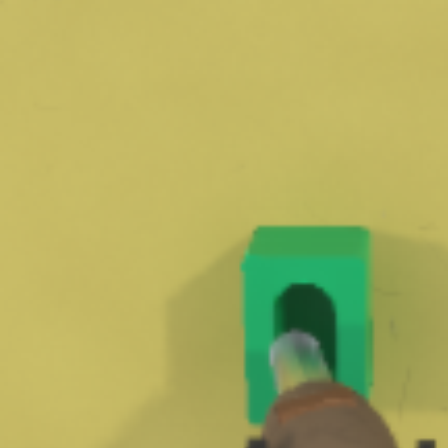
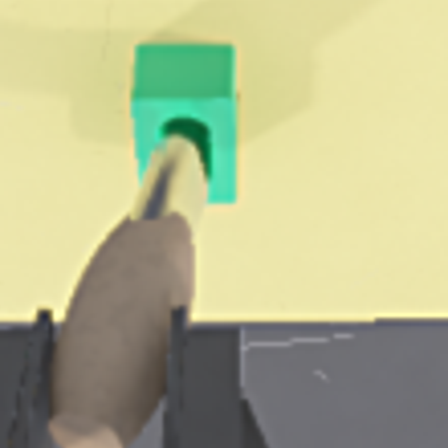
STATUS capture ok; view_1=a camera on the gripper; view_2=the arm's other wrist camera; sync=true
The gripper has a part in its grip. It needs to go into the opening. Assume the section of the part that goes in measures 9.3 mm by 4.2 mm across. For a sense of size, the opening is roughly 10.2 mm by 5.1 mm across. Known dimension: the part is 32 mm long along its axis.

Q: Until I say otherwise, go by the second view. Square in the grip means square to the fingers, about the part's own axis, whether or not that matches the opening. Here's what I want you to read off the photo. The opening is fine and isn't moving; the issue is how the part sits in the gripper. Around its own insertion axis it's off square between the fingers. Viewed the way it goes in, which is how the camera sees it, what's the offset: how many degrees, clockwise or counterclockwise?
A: 11 degrees counterclockwise
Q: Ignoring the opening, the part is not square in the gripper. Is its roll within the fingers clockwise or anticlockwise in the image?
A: Anticlockwise
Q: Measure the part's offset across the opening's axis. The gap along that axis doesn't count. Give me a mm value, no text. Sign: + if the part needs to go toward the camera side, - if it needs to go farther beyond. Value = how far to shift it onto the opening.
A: -1.9
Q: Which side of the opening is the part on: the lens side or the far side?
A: the lens side
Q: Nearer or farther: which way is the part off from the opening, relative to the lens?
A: Nearer
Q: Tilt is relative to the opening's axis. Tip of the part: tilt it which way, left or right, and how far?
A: 13° to the left
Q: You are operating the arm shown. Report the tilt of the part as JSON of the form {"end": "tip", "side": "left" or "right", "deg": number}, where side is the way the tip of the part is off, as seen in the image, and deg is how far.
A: {"end": "tip", "side": "right", "deg": 13}
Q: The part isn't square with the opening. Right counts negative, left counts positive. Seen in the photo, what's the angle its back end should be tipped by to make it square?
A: -13°
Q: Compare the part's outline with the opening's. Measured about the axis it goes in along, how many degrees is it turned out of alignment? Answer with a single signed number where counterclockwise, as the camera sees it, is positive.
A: +11 degrees
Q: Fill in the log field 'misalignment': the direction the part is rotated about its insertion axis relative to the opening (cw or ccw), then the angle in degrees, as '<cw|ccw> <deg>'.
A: ccw 11
